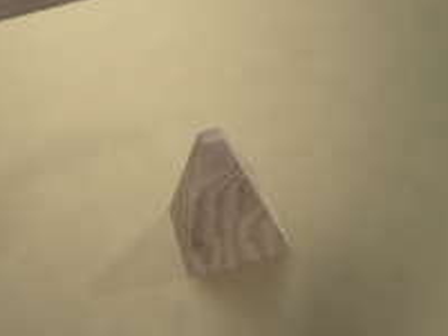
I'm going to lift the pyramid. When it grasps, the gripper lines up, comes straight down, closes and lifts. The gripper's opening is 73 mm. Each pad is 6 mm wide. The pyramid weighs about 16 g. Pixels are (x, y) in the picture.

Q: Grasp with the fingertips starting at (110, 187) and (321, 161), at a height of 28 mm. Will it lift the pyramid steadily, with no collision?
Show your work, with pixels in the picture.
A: Way in: clear.
The fingers overlap it by 16 mm from their tips.
Width at the pads: 18 mm
Once gripped, the pads press on it about 20° from head-on.
Weight: about 16 g
Center of mass: (223, 203), 2 mm horizontally from the middle of where it's gripped
The pads can hold that.
Answer: Yes
